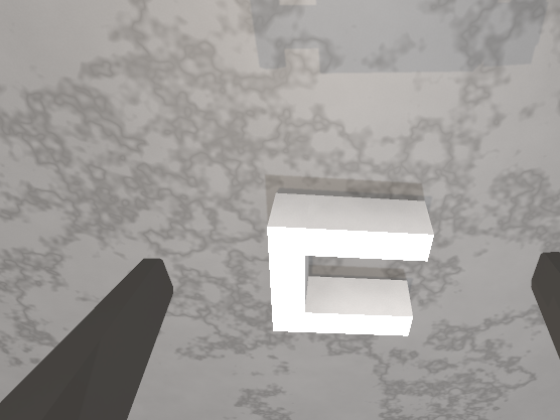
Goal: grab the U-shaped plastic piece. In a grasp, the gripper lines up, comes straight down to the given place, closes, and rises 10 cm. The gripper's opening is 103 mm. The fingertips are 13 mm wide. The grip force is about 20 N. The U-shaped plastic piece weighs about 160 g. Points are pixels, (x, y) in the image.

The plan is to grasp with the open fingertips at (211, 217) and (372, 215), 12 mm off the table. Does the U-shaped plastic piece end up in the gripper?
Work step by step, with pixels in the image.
Way in: a finger hits the U-shaped plastic piece at (380, 231).
Answer: No
